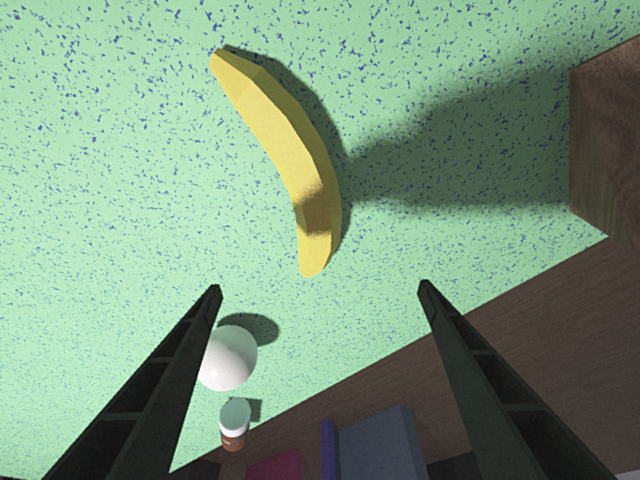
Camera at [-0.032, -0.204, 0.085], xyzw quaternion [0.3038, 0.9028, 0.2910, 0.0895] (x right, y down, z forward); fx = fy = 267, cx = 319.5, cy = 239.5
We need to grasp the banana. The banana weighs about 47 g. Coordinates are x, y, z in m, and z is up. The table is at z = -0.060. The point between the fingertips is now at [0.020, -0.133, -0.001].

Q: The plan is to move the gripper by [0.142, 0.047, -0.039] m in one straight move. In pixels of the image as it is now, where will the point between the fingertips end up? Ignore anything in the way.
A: [217, 360]

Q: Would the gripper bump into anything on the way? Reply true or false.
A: false

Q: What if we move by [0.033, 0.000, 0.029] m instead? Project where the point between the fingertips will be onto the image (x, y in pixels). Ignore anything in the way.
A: [255, 376]

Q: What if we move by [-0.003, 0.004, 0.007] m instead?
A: [331, 301]

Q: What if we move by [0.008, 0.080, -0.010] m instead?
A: [385, 353]

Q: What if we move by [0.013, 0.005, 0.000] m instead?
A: [304, 306]
